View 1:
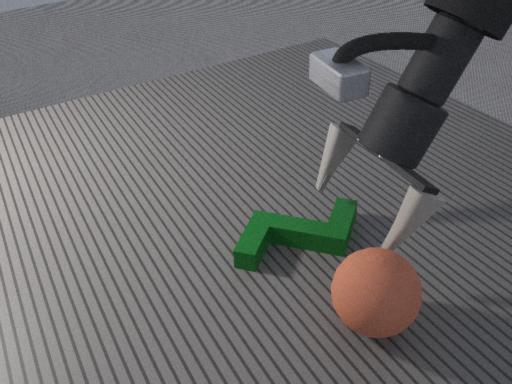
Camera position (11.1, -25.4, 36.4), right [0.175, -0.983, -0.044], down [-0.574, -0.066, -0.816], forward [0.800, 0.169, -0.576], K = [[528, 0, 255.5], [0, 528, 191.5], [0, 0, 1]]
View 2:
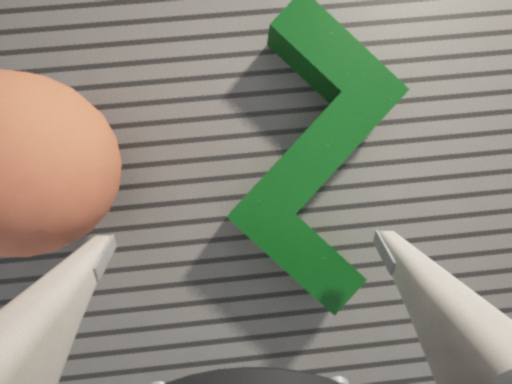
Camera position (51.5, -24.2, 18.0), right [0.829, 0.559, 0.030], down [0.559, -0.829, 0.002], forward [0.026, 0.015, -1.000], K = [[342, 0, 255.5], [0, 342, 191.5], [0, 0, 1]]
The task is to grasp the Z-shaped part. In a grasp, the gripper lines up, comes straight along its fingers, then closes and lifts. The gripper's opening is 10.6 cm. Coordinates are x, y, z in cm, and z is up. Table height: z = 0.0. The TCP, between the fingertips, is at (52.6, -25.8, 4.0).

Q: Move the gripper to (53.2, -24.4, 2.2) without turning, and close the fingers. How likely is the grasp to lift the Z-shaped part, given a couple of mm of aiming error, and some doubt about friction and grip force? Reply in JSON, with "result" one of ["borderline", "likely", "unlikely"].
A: {"result": "borderline"}

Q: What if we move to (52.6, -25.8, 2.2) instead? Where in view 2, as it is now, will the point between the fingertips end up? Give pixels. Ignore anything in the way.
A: (247, 233)
